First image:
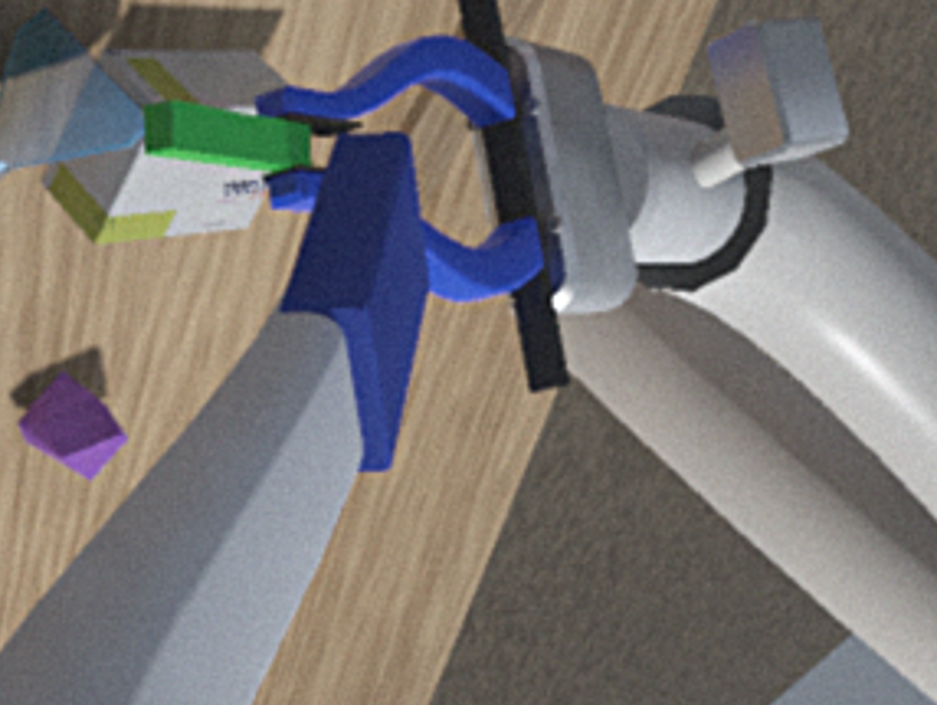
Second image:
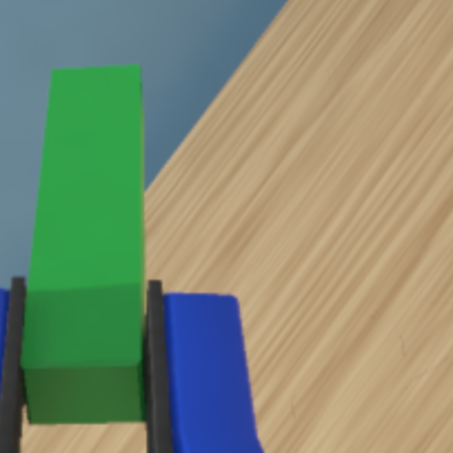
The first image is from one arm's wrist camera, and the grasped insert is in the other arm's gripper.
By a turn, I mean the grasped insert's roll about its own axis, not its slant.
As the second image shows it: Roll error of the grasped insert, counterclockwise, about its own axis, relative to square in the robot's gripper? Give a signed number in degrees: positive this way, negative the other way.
5

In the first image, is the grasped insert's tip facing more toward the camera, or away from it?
toward
